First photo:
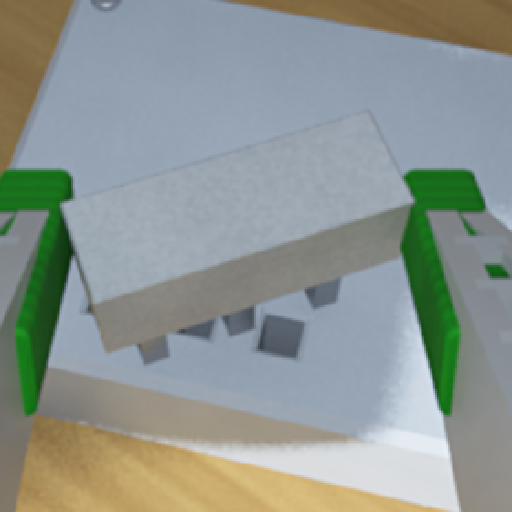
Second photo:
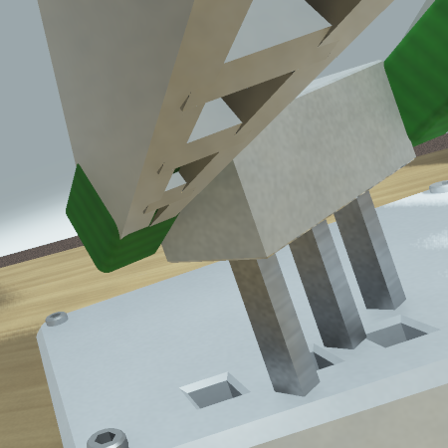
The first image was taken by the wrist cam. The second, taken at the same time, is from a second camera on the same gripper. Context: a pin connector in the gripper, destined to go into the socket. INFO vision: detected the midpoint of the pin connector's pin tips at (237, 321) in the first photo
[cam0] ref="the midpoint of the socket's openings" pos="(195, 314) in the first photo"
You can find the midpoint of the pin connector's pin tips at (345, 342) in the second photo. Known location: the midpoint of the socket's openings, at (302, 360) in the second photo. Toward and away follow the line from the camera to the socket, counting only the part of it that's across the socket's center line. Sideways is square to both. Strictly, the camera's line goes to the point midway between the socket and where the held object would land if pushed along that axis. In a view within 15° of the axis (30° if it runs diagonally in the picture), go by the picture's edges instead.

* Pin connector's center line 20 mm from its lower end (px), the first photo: (237, 253)
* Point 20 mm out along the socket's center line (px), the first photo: (189, 245)
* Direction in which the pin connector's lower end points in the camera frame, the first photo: [0.00, 0.47, 0.88]
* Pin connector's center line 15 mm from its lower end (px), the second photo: (307, 232)
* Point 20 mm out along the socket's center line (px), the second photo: (251, 214)
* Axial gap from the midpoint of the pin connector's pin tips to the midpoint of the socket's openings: 0 mm
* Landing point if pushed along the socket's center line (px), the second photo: (346, 345)
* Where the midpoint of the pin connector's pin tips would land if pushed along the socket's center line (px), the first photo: (237, 323)
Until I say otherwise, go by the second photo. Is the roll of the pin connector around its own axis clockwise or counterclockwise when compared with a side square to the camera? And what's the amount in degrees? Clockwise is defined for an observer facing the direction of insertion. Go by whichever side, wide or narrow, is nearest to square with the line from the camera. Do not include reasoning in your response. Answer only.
Clockwise, 32°
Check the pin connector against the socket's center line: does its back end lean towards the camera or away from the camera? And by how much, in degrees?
0°
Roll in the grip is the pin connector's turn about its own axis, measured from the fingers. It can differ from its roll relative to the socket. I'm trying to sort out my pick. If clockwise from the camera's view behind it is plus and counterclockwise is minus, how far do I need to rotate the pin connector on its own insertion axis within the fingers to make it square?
20°
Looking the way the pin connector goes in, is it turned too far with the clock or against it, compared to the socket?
Against it
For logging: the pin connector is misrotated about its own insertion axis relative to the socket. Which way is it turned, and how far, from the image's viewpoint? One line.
counterclockwise 33 degrees
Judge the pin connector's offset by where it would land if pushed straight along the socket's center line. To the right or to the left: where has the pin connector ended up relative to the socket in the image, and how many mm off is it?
To the right, 5 mm
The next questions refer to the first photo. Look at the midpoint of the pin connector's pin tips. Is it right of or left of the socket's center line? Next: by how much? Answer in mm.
Right, 6 mm
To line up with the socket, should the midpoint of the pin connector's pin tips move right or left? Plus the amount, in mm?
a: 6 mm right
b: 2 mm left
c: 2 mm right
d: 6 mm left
d
